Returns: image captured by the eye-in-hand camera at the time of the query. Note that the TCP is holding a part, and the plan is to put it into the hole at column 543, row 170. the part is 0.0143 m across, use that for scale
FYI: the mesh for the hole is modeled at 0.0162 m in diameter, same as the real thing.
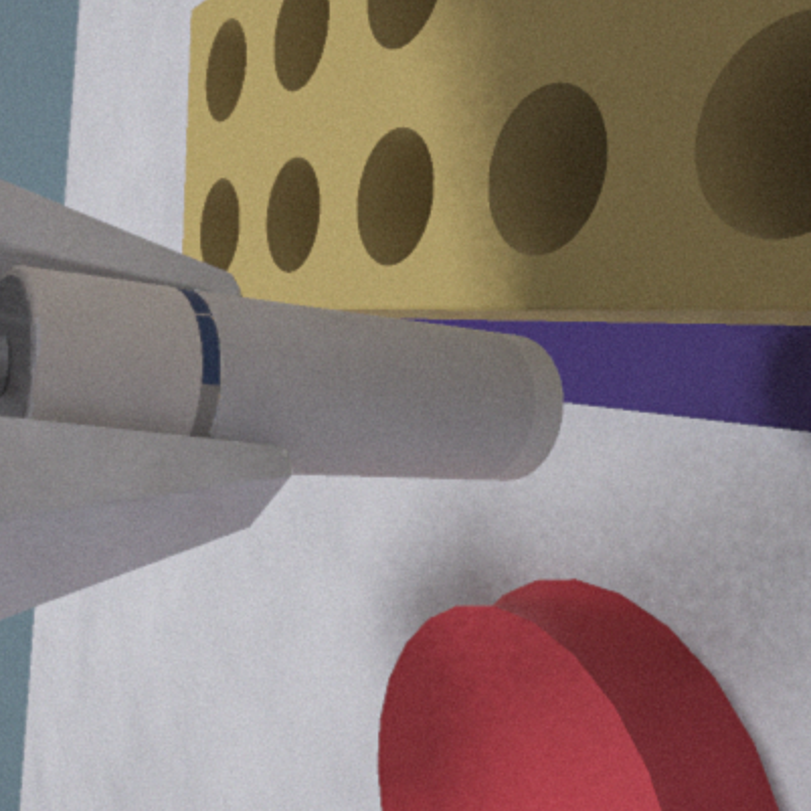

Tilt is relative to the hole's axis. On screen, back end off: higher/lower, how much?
Higher, 4°

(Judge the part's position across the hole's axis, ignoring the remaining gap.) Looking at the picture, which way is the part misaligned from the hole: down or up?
Down

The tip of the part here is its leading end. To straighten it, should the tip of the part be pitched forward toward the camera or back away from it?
The tip should be pitched forward toward the camera.

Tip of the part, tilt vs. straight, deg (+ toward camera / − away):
-4°
